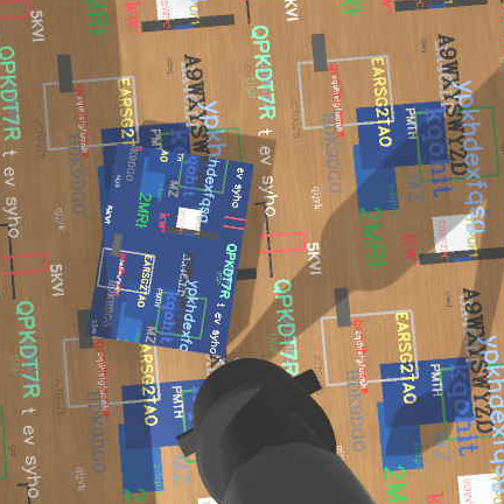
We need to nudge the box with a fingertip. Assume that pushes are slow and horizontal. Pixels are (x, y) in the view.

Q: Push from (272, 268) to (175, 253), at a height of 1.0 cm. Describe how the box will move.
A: It slides along with almost no turn.
